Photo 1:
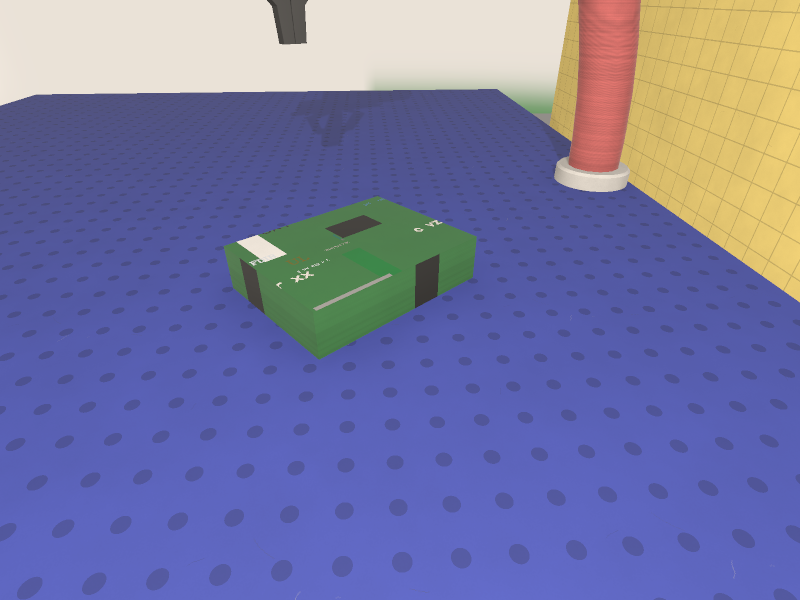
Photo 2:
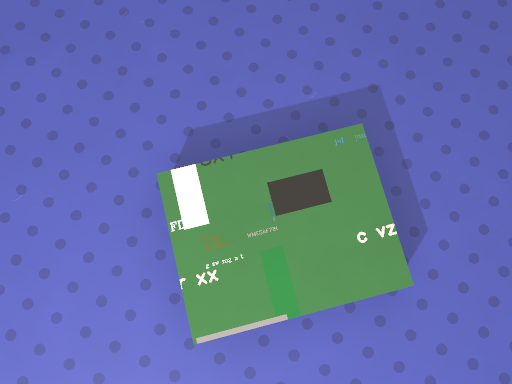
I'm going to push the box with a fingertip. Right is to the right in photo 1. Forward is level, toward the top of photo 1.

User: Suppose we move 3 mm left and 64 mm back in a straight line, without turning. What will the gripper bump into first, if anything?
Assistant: Nothing
